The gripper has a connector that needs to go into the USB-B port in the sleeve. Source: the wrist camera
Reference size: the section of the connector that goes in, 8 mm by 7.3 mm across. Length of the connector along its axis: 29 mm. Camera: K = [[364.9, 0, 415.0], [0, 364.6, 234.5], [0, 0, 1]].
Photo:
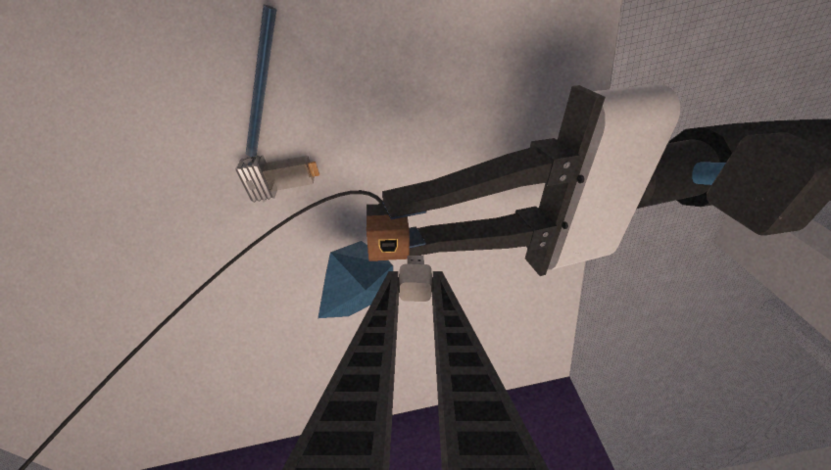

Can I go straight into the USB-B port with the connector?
No. Tilt the connector's tail end 4° right and 19° to the far side, pivoting on its tip. Shift the connector 13 mm left and 1 mm to the far side. Then push it straight in.

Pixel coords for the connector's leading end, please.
(415, 262)

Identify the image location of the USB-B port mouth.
(388, 245)

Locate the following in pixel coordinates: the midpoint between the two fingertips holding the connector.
(415, 283)

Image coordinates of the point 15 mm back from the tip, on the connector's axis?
(415, 276)

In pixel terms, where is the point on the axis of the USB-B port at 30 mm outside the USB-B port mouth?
(390, 288)

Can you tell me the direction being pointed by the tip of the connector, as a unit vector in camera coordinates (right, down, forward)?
[0.00, -0.35, 0.94]

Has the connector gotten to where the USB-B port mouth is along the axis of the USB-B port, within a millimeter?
No

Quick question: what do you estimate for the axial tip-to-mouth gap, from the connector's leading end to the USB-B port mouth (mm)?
15 mm

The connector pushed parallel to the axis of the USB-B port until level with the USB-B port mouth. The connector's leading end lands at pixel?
(412, 242)

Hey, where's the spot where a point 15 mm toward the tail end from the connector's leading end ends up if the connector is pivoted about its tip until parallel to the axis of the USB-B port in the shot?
(418, 284)

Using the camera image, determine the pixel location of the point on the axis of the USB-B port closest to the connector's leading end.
(389, 265)
